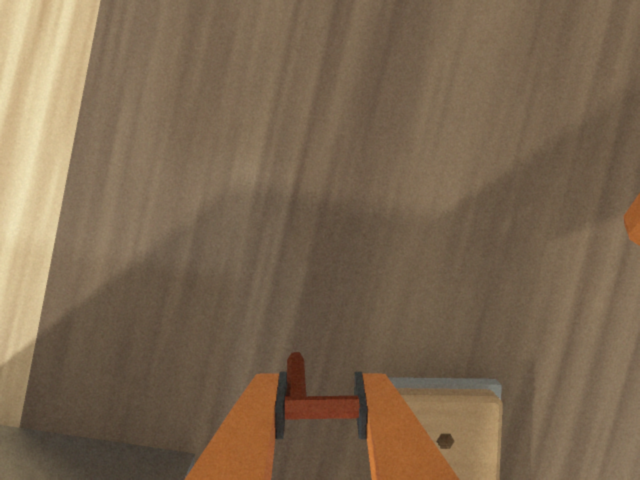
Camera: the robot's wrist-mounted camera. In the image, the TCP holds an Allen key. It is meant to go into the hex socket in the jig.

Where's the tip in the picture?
(295, 359)
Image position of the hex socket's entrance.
(445, 441)
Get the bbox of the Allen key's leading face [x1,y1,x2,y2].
[287, 351, 303, 366]
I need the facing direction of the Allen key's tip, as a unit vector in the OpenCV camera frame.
[-0.04, -0.06, 1.00]
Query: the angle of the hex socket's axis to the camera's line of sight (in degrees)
28
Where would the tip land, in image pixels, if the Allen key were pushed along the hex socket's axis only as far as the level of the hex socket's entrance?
(296, 353)
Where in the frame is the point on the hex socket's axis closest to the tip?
(450, 450)
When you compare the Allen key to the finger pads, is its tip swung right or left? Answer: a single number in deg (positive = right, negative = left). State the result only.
-2
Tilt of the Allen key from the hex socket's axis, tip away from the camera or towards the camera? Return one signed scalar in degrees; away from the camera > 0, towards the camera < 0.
1
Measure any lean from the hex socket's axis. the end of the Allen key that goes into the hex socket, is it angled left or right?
left
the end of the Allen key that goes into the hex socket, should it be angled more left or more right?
right
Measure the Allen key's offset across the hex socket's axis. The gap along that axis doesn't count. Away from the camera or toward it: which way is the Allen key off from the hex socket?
toward
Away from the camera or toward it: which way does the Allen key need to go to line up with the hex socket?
away
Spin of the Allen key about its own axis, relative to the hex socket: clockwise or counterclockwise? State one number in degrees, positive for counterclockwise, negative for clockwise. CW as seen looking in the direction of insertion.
1
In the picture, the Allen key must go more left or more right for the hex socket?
More right
